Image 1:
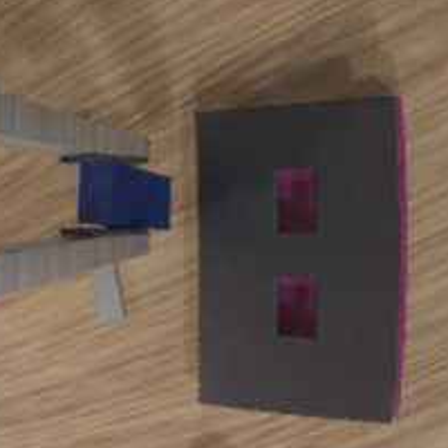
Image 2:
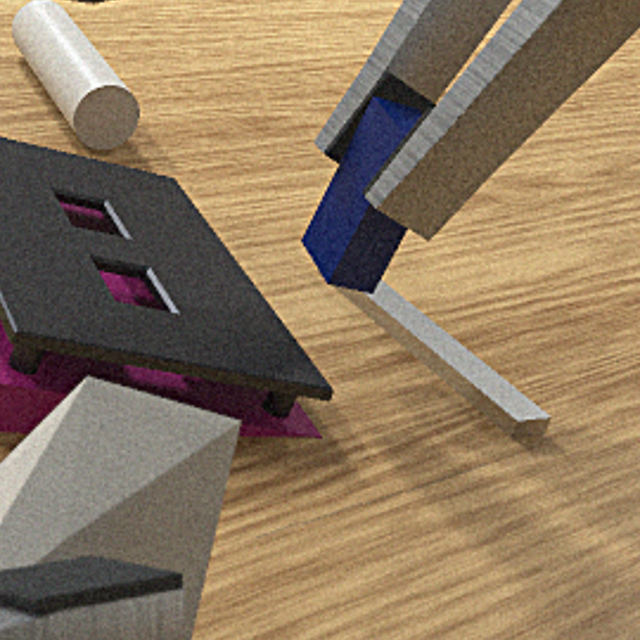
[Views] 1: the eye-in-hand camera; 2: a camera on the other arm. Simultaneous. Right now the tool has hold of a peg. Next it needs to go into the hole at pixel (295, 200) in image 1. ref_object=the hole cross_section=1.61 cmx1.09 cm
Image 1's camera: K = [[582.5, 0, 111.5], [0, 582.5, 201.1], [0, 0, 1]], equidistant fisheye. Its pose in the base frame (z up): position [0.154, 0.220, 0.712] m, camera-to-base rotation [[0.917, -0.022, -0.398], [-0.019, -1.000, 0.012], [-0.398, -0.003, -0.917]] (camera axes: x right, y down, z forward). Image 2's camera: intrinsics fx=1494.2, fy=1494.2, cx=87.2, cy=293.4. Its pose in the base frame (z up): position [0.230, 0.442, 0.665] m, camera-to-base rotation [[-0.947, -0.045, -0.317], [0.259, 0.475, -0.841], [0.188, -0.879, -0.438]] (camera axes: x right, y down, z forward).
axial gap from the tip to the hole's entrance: 11.2 mm
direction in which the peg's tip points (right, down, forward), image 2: [-0.35, 0.81, 0.46]

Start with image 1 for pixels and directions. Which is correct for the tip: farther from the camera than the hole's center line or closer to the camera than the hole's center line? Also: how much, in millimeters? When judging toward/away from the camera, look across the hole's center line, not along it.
farther, 37.1 mm

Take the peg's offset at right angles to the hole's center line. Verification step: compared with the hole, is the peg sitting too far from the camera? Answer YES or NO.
YES

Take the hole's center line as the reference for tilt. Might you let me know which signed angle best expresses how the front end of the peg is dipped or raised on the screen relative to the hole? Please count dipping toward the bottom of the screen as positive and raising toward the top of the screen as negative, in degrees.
+5°

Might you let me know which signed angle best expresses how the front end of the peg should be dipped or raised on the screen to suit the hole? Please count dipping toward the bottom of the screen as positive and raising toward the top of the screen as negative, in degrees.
-5°
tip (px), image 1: (155, 203)

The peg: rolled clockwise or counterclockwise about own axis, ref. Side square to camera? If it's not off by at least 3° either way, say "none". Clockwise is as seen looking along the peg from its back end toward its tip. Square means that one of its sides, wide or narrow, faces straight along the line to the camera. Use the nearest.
counterclockwise
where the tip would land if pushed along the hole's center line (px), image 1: (173, 203)
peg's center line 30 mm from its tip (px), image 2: (410, 125)
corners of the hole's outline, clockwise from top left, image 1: (275, 171), (313, 169), (314, 230), (276, 230)
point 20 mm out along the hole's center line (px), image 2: (173, 182)
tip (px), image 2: (336, 267)
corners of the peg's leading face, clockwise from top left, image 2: (300, 241), (344, 251), (372, 294), (327, 284)
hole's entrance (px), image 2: (133, 283)

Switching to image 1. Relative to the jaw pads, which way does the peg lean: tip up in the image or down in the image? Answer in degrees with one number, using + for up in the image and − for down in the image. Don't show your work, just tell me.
-5
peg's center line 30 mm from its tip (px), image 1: (96, 192)
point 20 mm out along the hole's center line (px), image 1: (274, 200)
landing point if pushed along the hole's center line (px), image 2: (312, 319)

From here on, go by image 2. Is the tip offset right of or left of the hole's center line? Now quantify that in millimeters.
right, 32.2 mm

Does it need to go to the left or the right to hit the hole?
left

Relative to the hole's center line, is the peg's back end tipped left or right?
right

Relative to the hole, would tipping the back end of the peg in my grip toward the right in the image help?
No
